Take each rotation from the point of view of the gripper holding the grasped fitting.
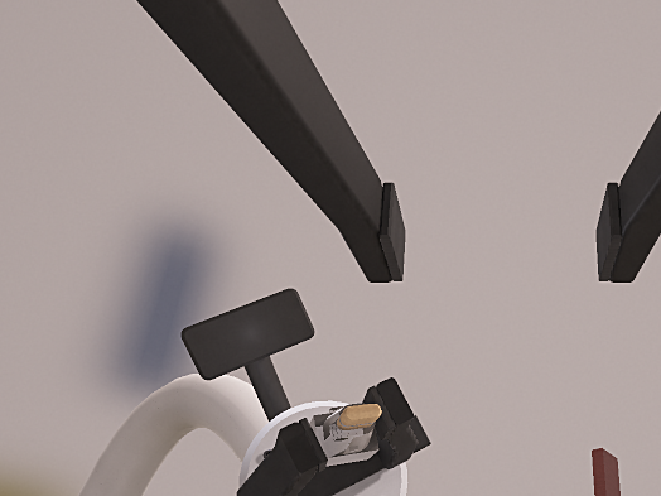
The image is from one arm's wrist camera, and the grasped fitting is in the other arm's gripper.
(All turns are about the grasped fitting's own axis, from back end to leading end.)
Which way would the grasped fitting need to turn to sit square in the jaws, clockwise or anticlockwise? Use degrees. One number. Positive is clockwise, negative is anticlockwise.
17

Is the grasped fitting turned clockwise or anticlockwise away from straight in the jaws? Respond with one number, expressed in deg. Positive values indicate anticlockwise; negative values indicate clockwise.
17
